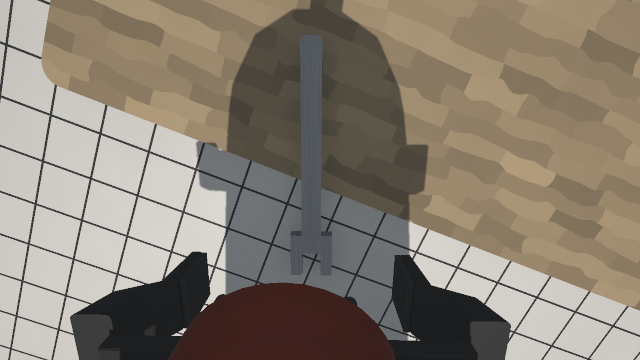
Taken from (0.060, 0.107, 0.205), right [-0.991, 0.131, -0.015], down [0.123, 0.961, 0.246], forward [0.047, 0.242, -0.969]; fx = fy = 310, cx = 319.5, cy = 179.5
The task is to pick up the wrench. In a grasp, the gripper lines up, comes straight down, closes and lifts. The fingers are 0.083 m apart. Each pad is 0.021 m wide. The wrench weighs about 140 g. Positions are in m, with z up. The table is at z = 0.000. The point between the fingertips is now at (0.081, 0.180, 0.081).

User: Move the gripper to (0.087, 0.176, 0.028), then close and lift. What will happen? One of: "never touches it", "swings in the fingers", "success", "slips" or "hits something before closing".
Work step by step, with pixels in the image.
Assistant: Open fingertips: (229, 222) and (364, 224)
Their height above the table: 0.028 m
Way in: clear.
Between the pads: nothing. They close 0.020 m short of it.
Answer: never touches it

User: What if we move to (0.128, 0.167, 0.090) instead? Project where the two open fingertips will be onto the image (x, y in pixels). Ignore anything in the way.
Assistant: (84, 270) and (282, 273)

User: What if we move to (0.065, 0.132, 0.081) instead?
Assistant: (221, 165) and (423, 168)

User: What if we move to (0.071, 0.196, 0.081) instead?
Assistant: (236, 301) and (415, 304)

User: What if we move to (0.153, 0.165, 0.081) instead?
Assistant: (45, 260) and (228, 263)

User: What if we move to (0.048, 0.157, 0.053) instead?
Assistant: (280, 197) and (442, 199)

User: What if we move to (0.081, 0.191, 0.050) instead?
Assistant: (232, 261) and (382, 264)
